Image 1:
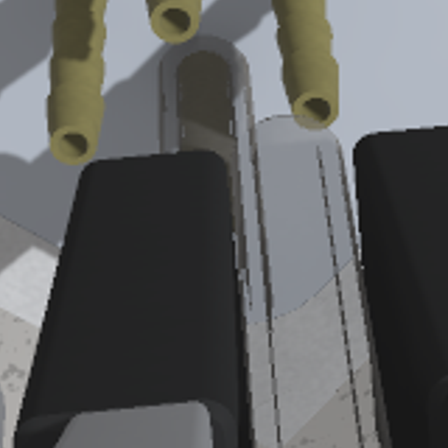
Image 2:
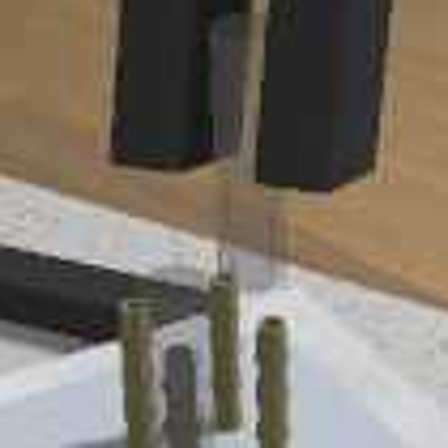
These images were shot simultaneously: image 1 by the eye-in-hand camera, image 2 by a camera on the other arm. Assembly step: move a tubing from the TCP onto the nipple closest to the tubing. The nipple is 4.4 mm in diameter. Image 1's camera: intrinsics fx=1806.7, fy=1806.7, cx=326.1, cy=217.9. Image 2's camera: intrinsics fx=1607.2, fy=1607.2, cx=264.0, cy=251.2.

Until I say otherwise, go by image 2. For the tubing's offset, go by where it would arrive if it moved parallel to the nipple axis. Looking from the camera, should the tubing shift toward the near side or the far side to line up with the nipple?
Near side
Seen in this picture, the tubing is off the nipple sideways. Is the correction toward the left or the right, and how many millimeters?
Toward the right, 2.4 mm
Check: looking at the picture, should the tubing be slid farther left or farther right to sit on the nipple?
Farther right
